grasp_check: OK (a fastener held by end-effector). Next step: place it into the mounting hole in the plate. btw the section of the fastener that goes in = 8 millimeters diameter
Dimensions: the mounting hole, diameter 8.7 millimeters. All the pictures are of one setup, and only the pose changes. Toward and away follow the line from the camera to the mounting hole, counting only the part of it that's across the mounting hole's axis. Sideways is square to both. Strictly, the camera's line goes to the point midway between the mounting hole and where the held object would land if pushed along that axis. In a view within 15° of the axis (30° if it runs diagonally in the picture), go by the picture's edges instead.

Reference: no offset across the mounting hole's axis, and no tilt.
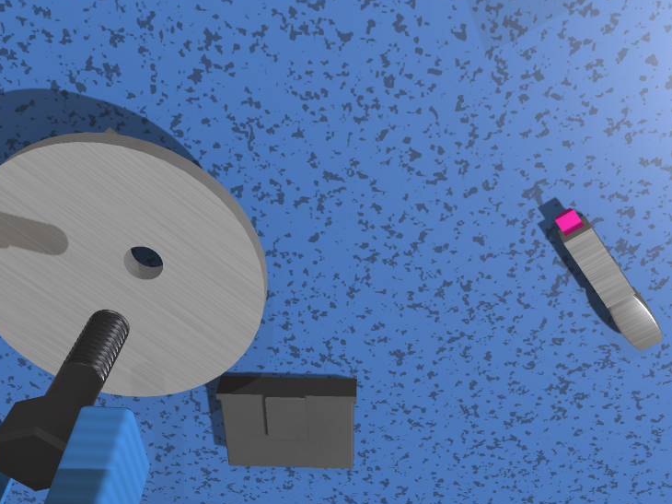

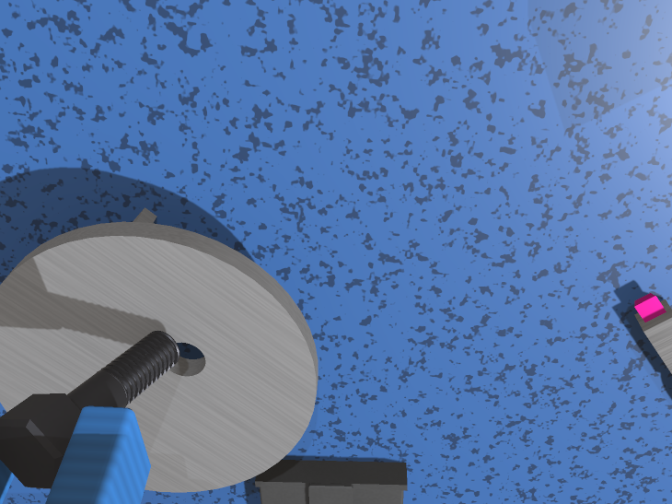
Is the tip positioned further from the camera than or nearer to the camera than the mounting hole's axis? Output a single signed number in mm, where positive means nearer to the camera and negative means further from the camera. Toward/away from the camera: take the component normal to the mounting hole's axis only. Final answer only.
+3.8
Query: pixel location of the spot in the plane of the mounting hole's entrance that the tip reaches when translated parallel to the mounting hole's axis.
[167, 338]
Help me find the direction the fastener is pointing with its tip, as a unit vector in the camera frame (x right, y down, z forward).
[0.38, -0.36, 0.85]

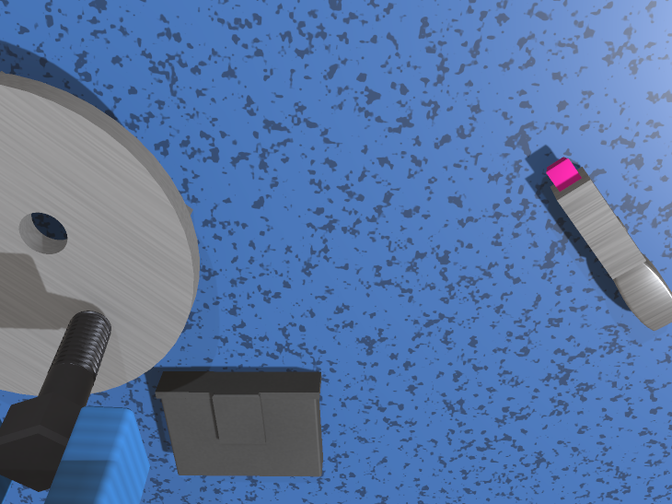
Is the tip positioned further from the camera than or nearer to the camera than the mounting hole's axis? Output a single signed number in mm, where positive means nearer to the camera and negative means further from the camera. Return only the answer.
-11.5
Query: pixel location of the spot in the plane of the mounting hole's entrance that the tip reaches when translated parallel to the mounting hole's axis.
[94, 319]
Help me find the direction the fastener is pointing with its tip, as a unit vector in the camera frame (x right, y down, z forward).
[-0.09, -0.51, 0.86]

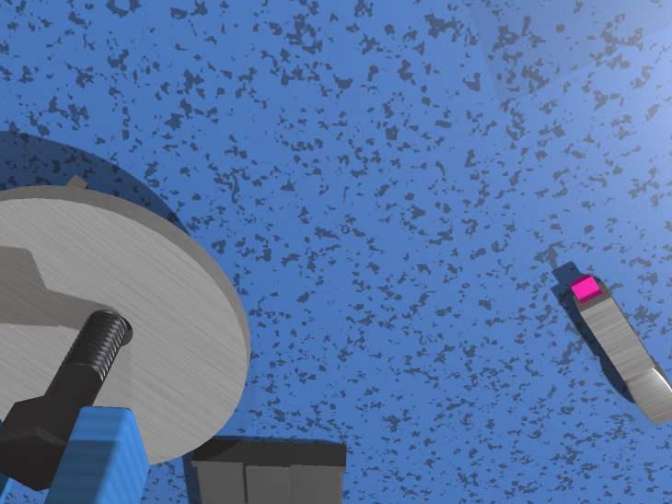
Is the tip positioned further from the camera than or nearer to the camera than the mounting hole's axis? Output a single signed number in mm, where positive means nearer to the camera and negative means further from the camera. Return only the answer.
+1.7
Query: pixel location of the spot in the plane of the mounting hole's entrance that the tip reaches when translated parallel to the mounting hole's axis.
[109, 322]
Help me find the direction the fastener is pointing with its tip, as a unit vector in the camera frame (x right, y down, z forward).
[0.02, -0.52, 0.86]

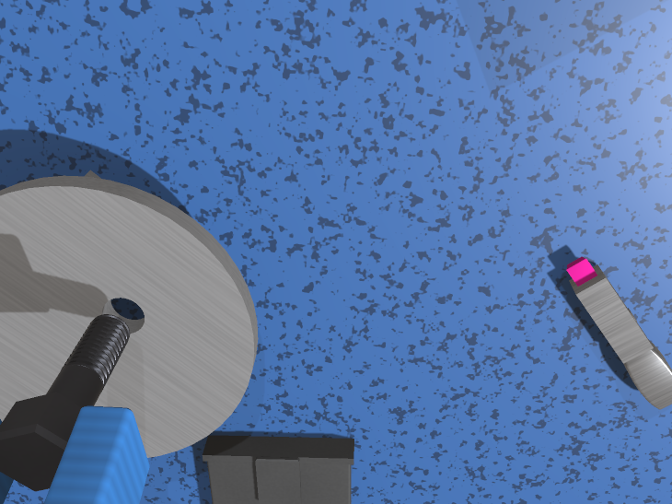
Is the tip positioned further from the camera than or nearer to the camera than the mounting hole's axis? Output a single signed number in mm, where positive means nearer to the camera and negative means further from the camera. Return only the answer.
+1.3
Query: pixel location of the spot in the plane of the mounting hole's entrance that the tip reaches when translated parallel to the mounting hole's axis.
[122, 309]
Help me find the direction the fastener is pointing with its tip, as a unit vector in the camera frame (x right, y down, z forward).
[0.03, -0.48, 0.88]

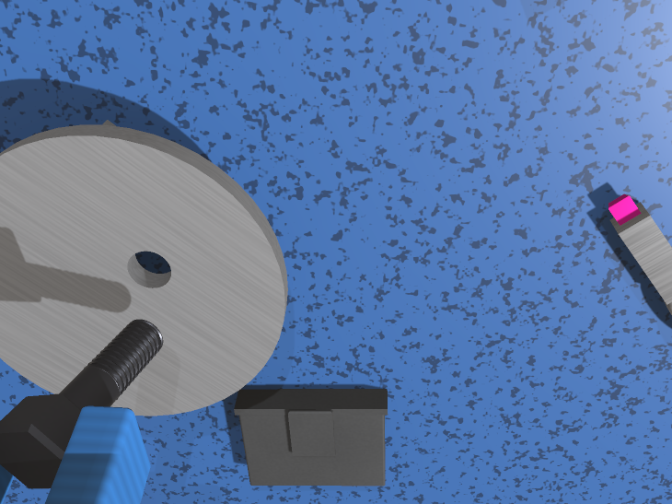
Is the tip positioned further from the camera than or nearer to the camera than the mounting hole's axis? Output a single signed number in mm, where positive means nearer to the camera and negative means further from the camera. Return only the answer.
-7.5
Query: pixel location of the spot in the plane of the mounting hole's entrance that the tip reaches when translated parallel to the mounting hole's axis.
[158, 306]
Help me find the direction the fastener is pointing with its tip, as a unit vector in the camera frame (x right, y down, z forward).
[0.26, -0.45, 0.85]
